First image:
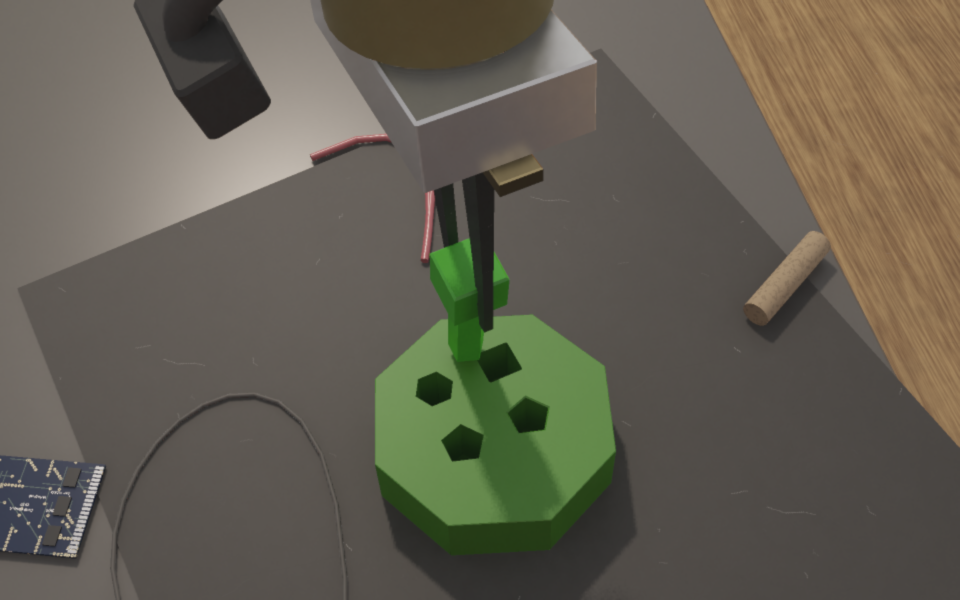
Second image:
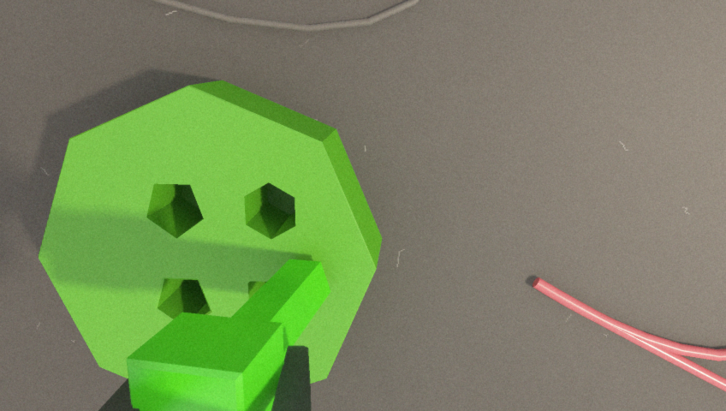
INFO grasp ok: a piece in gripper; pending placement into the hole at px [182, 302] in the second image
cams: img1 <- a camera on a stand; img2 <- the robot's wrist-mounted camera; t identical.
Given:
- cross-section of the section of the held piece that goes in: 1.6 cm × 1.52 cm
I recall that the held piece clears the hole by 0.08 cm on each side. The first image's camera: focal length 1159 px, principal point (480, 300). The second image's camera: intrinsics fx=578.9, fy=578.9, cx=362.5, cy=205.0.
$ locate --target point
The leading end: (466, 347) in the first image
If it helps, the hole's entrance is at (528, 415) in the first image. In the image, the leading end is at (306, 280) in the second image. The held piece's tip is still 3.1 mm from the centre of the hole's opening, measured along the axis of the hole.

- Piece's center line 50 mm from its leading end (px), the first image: (468, 293)
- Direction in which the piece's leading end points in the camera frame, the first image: [-0.03, 0.48, 0.88]
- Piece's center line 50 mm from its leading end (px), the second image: (237, 362)
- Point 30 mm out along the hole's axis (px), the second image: (139, 347)
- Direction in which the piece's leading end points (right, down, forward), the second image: [0.22, -0.25, 0.94]
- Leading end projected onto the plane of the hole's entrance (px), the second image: (308, 276)
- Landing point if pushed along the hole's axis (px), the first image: (466, 351)

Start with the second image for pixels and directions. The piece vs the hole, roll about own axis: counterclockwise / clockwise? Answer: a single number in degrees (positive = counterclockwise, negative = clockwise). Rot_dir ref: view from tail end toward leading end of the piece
0.0

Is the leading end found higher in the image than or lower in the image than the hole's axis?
Higher

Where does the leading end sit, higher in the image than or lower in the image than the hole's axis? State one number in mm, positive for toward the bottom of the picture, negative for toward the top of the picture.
-10.3

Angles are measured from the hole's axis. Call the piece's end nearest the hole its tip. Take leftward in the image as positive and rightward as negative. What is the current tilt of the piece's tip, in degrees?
-7.4°

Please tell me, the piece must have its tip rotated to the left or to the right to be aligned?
To the left.

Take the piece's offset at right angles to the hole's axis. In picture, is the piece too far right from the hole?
Yes

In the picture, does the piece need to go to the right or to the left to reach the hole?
It needs to go to the left.

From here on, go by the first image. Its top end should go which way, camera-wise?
Away from the camera.

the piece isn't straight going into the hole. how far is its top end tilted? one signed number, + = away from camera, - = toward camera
-6.8°
